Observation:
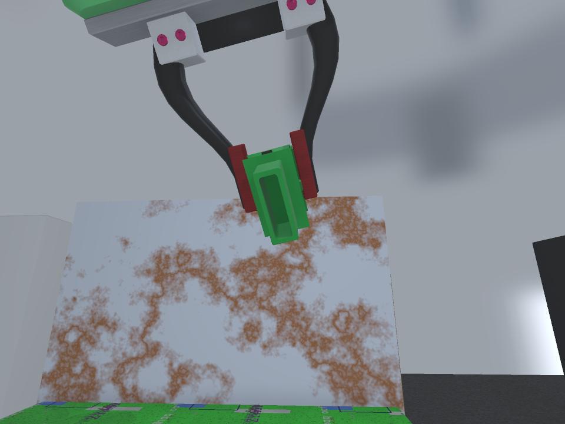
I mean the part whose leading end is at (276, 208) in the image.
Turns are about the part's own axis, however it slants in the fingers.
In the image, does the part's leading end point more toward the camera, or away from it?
toward
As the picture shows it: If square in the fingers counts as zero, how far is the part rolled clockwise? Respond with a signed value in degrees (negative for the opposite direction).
-1
